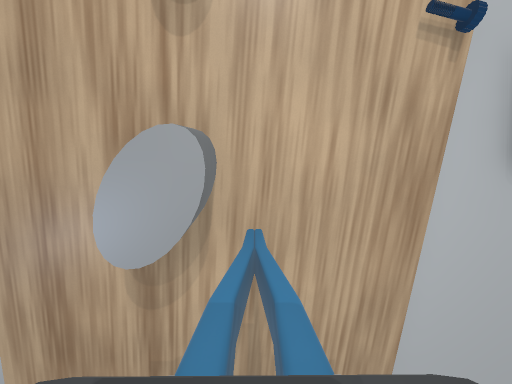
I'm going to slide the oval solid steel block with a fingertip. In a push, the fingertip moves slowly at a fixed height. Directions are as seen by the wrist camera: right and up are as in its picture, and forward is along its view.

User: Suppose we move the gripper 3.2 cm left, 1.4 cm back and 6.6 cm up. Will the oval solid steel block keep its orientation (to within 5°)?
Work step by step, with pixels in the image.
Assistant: The push goes from [254, 242] to [201, 140].
In the image, it goes mostly up.
The center of mass is at [161, 193]. Projected to the push's height, it's at [169, 189].
The push's line passes right of the center of mass.
Pushing up, right of the center of mass, turns it counterclockwise.
Answer: No.

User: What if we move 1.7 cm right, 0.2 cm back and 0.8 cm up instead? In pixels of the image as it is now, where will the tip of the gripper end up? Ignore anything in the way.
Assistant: [279, 231]
